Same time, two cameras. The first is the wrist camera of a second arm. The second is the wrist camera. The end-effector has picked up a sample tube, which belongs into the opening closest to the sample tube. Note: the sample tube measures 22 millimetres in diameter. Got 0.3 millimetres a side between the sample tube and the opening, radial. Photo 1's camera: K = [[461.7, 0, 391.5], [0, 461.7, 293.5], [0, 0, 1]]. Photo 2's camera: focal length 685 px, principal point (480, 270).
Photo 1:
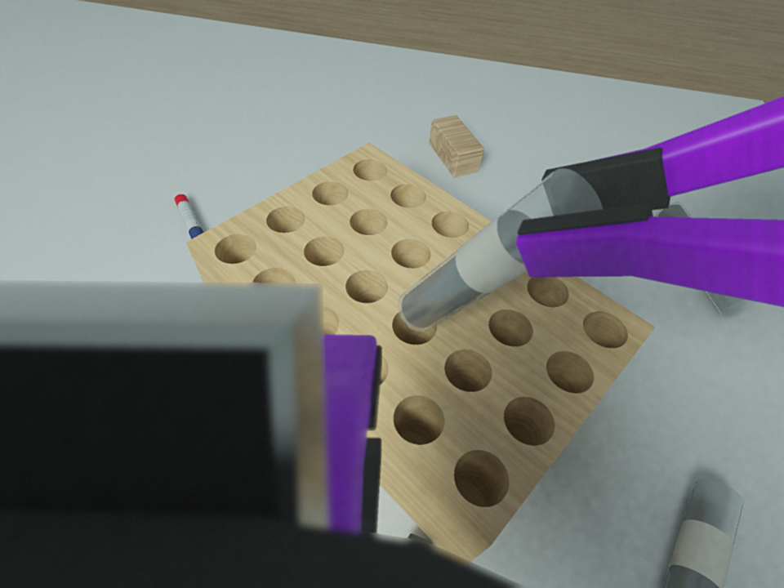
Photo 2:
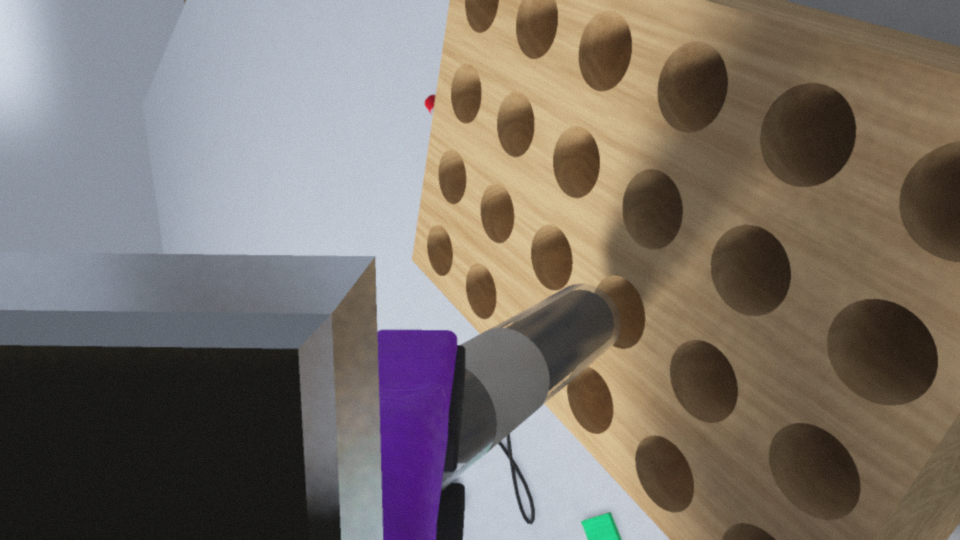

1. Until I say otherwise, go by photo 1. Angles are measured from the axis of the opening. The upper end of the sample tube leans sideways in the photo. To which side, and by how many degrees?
Right, 26°
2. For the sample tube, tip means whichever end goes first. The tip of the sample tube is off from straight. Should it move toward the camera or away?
toward
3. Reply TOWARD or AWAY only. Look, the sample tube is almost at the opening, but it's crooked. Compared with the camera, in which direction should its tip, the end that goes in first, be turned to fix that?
TOWARD
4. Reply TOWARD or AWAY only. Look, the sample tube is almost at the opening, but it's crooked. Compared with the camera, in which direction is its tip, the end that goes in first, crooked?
AWAY
